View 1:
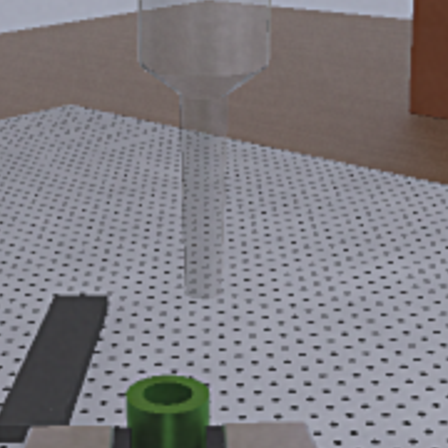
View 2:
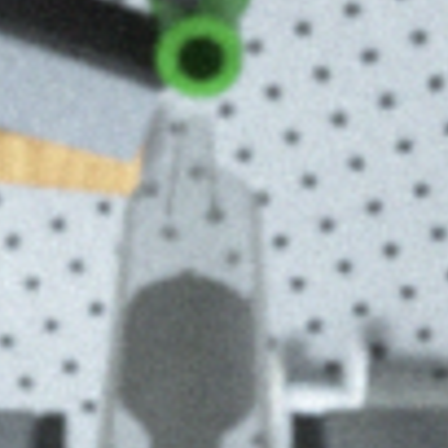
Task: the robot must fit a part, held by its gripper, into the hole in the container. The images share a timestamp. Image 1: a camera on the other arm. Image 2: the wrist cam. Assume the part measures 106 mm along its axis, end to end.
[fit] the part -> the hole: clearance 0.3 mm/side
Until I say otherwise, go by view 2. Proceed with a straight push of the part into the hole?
Not yet. Move the part 0.9 mm right and 3.9 mm toward the camera. Then slide it straight in.
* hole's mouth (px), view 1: (167, 393)
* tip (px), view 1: (203, 292)
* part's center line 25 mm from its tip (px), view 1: (204, 56)
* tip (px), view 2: (194, 131)
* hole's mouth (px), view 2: (201, 59)
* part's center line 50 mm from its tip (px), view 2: (188, 356)
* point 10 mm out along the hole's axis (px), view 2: (202, 90)
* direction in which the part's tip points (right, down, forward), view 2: [0.04, -0.35, 0.94]
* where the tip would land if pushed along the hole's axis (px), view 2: (193, 94)
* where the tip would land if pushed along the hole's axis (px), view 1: (203, 389)

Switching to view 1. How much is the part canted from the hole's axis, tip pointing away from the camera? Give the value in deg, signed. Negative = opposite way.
1

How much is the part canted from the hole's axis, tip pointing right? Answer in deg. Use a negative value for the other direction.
0
